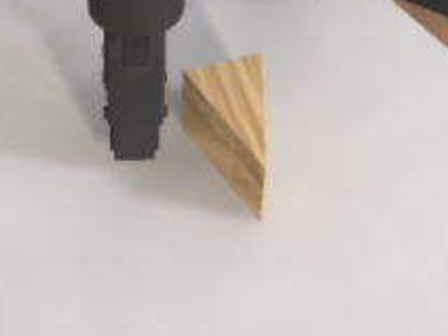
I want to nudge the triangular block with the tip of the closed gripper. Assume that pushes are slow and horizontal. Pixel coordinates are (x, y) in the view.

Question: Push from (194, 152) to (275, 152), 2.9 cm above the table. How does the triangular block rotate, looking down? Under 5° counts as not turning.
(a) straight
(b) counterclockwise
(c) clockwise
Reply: b
